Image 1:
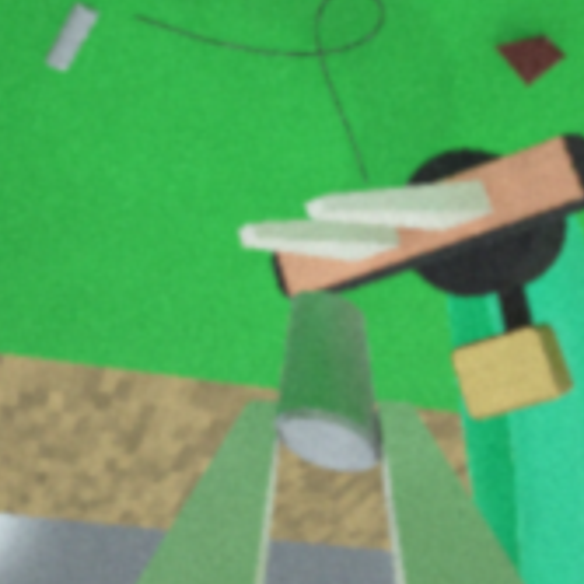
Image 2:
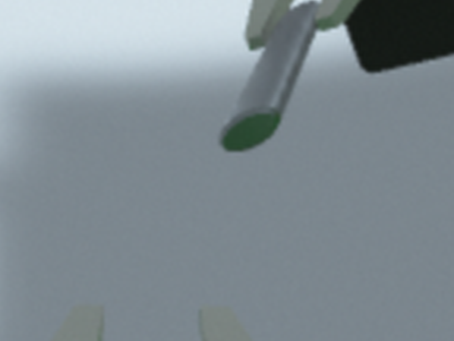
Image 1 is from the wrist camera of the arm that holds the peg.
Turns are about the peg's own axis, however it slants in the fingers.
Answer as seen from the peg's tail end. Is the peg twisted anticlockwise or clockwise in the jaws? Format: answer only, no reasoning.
clockwise
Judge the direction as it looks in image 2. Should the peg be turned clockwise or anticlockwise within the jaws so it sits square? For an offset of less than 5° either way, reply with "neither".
clockwise
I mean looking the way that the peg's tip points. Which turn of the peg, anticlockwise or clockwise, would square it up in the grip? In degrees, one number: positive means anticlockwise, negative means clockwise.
19
